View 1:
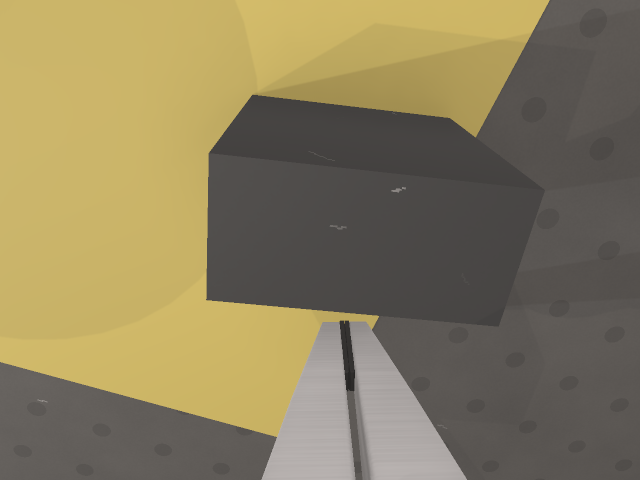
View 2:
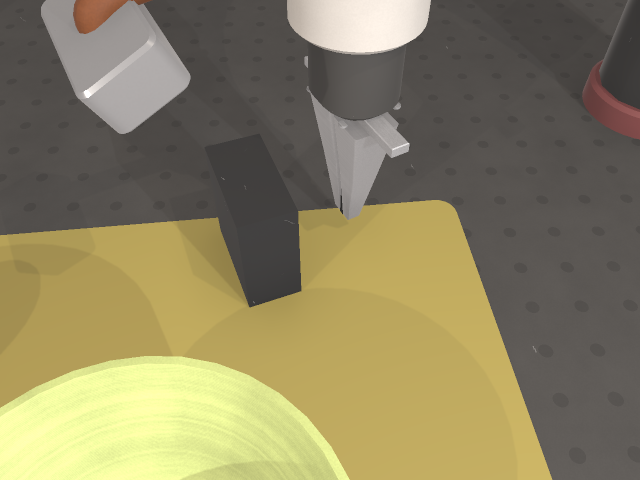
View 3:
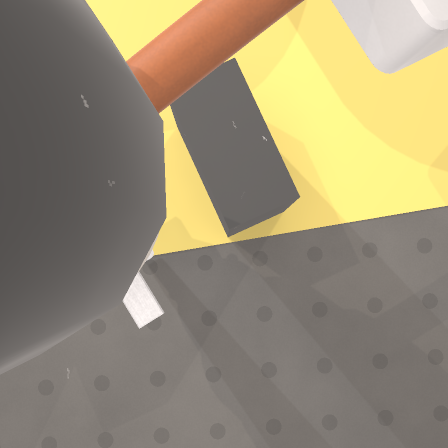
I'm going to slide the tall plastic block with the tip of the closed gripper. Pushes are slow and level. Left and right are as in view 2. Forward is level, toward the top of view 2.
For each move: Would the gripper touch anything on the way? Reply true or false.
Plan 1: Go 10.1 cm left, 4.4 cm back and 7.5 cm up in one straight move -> true
